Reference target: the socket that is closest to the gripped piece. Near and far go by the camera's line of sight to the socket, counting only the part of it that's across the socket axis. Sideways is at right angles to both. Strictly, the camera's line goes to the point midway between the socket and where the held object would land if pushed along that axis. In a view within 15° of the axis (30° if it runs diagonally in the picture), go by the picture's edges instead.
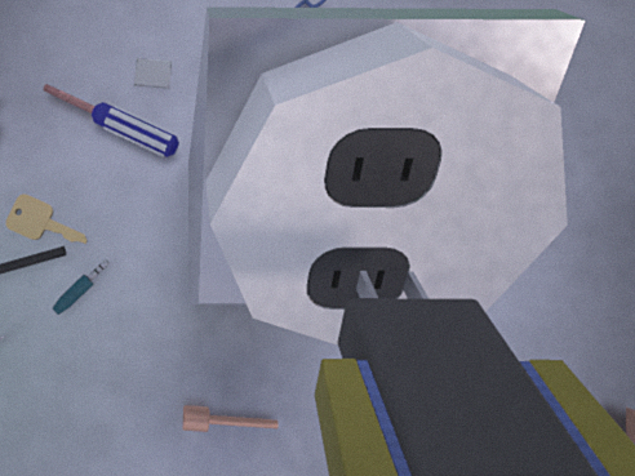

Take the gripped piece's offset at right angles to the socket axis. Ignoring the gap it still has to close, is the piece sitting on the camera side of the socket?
Yes
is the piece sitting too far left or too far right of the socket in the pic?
too far right
